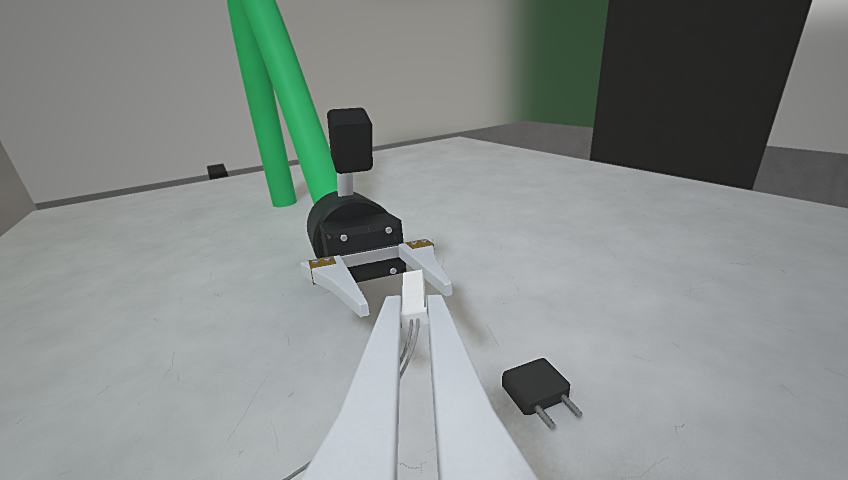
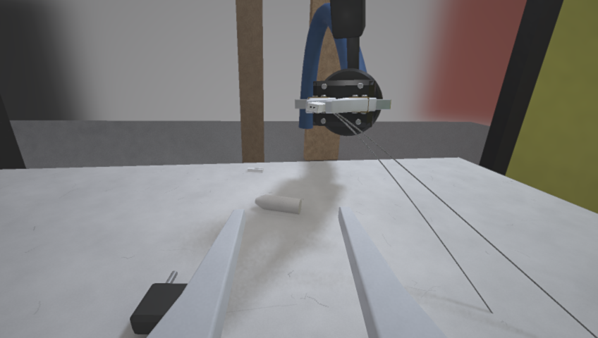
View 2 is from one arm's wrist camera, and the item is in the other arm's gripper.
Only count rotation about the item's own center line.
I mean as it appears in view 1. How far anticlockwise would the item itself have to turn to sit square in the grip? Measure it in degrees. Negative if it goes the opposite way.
-10
